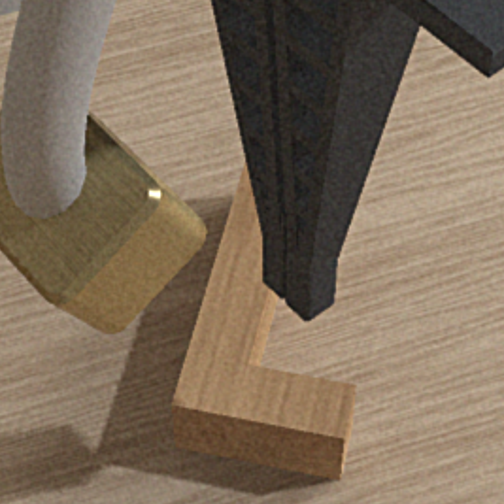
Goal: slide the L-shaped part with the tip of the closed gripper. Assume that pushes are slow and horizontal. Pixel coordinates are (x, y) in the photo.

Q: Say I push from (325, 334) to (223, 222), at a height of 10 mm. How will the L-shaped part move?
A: It slides, and turns counterclockwise by about 25° (seen from above).
